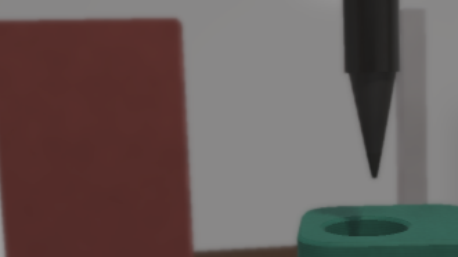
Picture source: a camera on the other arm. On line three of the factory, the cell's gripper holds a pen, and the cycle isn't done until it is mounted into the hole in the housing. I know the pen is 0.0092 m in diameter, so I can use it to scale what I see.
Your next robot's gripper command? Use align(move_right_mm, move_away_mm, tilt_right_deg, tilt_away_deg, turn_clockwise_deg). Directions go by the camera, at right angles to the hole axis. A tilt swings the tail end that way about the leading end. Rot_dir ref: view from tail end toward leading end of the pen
align(-1.6, 0.7, 0, 0, 0)

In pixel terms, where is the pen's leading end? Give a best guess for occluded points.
(374, 178)

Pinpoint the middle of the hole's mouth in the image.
(365, 225)

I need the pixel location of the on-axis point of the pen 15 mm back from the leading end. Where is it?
(372, 87)

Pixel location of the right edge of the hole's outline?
(408, 224)

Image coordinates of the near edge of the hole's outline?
(365, 235)

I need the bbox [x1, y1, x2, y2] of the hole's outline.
[324, 216, 408, 235]

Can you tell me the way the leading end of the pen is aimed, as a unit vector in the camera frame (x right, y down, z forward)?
[0.03, 0.99, 0.12]

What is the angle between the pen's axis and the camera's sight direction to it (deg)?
81

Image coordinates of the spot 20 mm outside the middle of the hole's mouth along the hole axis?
(363, 106)

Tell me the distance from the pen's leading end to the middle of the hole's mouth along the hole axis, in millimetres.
8.2

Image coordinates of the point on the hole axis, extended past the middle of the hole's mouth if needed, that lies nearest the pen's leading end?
(364, 177)

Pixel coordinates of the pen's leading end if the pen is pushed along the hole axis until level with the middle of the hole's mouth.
(375, 226)

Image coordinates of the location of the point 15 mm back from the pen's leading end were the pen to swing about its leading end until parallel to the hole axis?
(372, 87)
